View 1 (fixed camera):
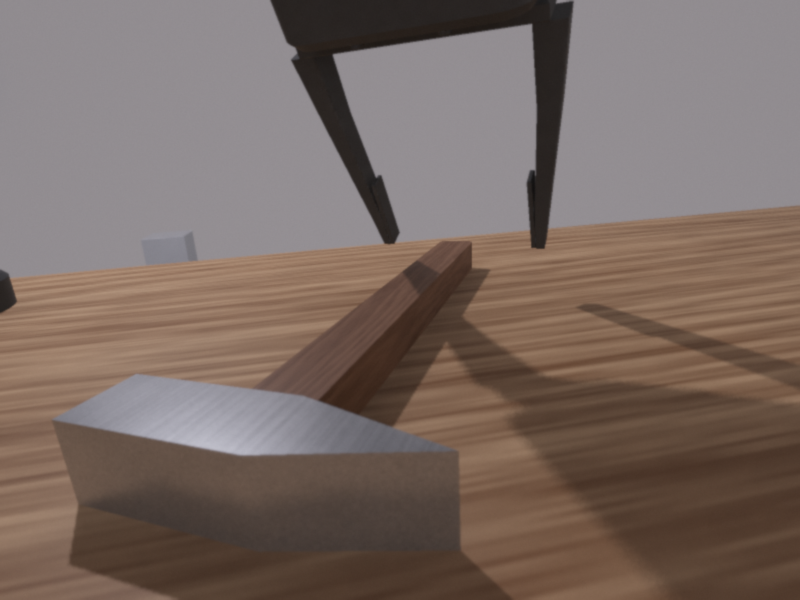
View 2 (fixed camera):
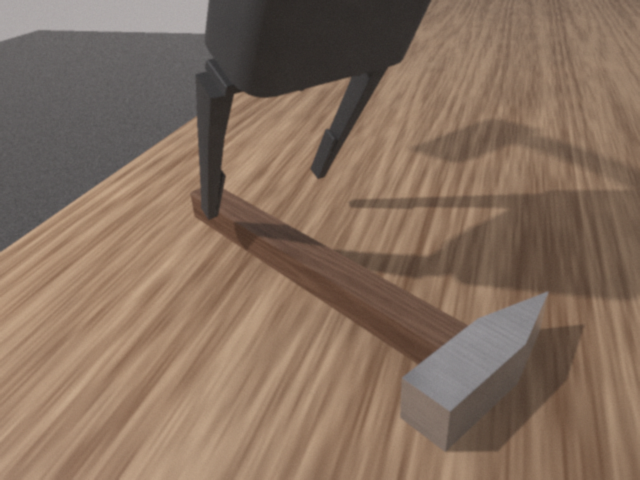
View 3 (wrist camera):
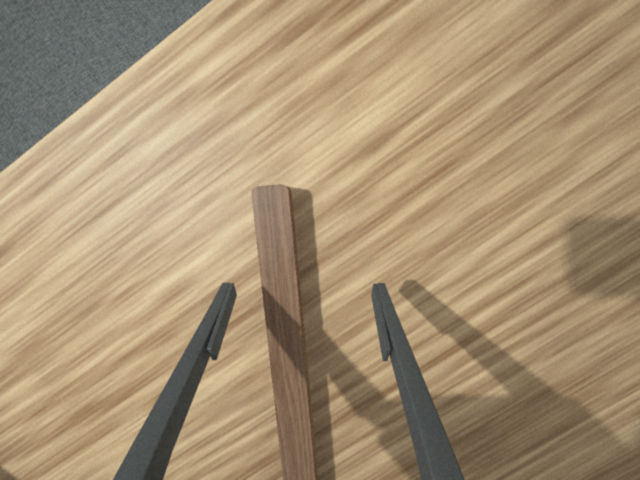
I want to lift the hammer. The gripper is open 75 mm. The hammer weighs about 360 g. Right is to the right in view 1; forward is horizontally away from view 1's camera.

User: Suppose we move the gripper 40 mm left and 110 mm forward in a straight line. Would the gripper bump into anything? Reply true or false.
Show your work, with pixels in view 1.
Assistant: Path of the gripper's tip: [461, 240] to [390, 216]
Height above the table: 29 mm to 29 mm
Nothing is in the way.
Answer: false
